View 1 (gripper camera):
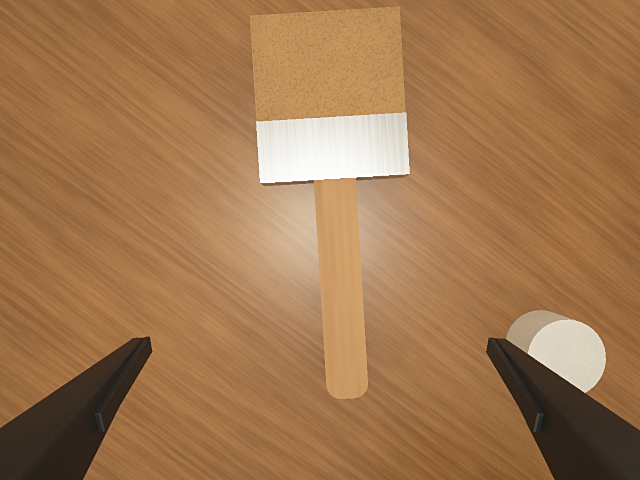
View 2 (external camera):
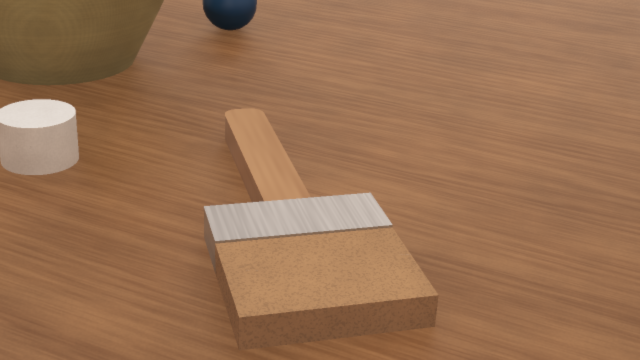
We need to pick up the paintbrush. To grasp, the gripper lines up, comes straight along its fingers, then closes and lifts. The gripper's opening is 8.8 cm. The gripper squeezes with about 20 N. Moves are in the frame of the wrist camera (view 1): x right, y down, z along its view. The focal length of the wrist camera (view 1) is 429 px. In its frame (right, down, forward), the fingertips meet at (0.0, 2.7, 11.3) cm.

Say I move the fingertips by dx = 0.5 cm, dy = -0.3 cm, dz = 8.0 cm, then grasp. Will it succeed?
Yes.
